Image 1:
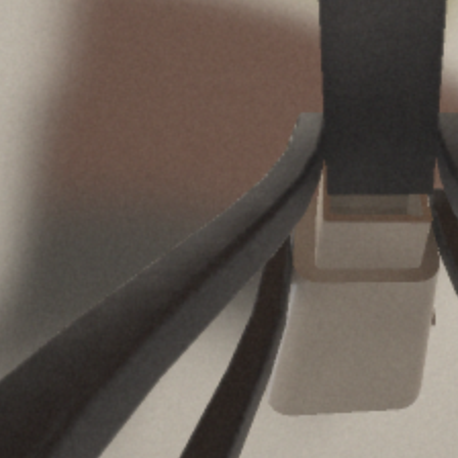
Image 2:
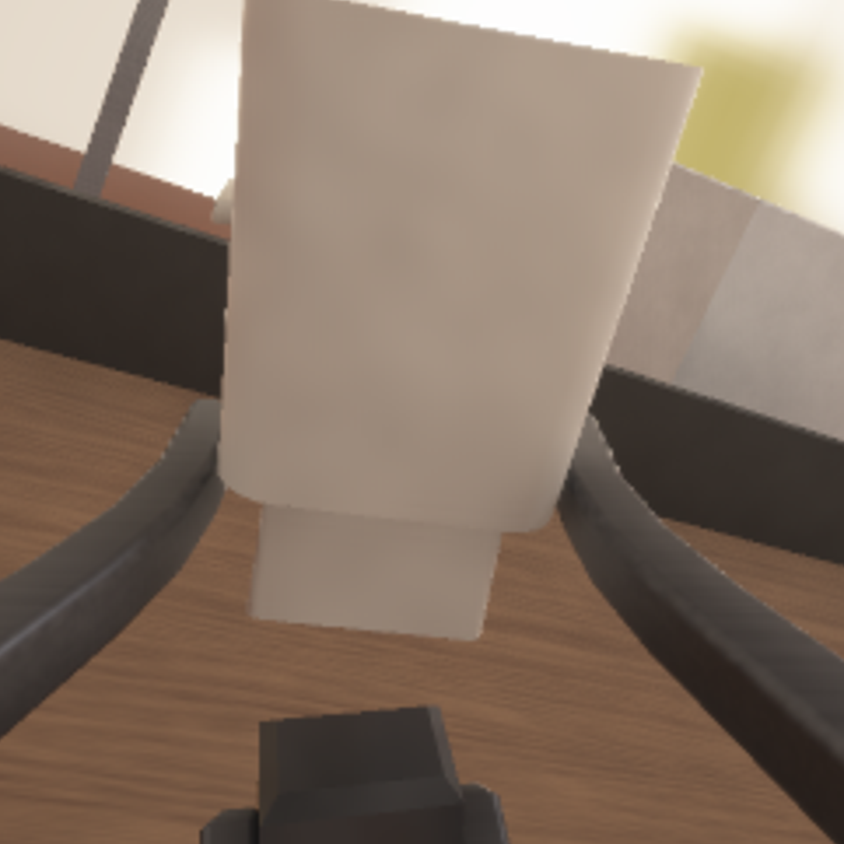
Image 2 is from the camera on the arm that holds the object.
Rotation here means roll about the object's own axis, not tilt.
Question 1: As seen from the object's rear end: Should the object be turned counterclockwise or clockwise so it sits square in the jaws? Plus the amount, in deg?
4.3° clockwise
